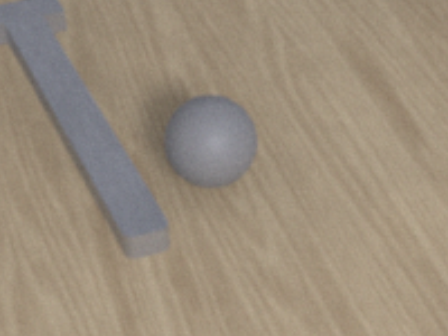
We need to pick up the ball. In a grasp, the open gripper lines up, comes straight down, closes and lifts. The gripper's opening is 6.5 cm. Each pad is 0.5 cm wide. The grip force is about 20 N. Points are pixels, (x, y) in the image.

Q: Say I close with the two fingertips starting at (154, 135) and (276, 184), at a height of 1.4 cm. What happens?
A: It's held firmly, and lifts cleanly.
